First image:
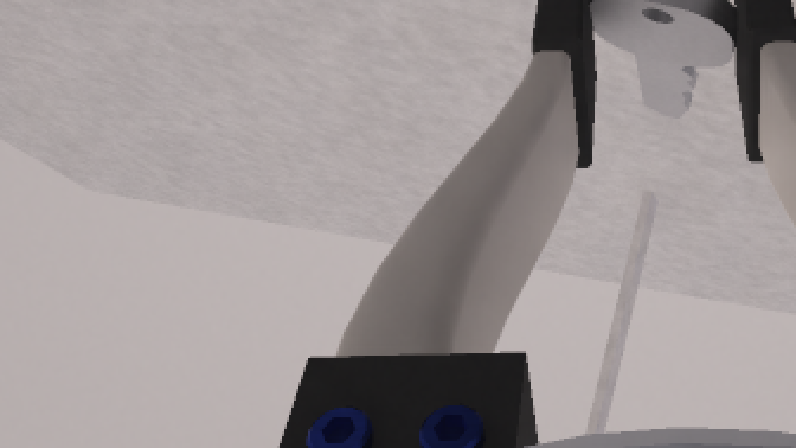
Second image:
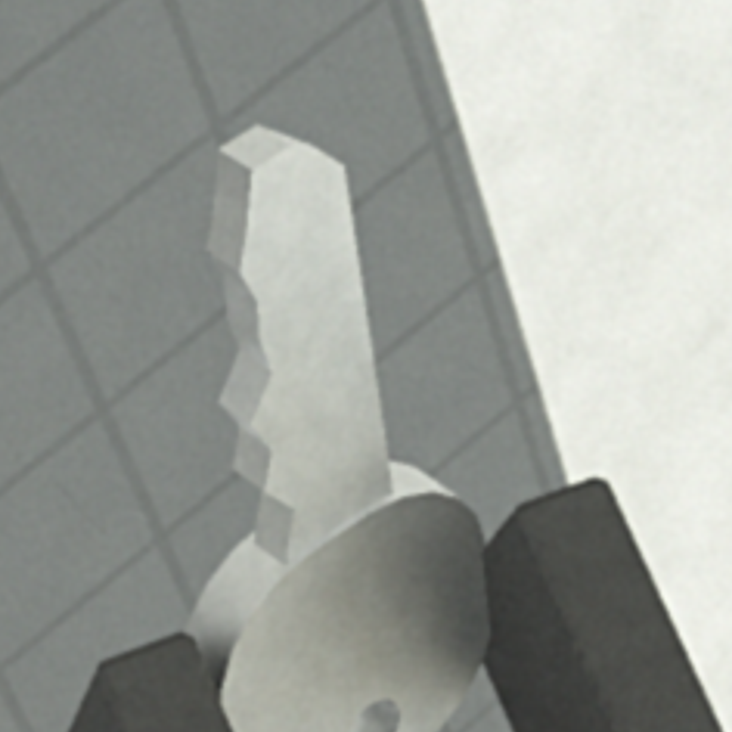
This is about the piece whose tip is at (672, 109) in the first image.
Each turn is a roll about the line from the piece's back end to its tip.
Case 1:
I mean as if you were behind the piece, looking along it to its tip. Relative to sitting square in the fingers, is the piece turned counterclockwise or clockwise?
clockwise
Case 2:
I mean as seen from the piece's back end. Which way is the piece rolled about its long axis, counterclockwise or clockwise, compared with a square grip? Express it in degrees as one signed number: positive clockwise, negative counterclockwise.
16.3
